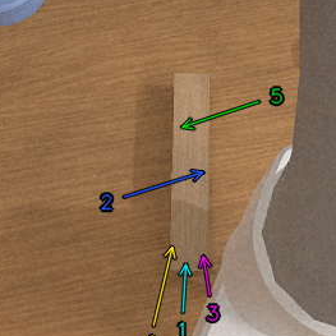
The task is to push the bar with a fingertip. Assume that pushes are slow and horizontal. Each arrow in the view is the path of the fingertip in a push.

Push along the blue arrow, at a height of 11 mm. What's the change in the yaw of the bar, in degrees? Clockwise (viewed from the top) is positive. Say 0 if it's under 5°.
-8
